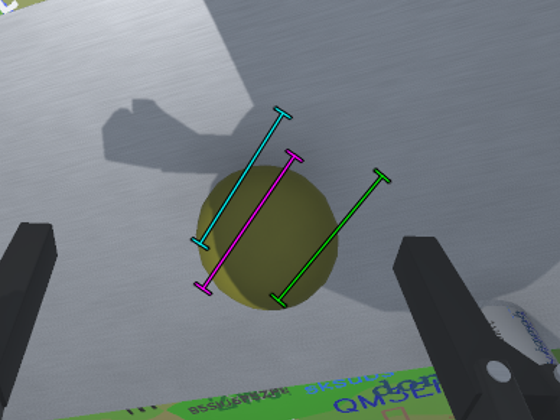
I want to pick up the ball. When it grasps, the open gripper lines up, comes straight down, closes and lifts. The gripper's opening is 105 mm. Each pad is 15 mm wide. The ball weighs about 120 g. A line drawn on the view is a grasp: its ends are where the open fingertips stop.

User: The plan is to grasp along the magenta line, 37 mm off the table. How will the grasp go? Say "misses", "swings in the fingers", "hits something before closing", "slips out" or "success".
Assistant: success
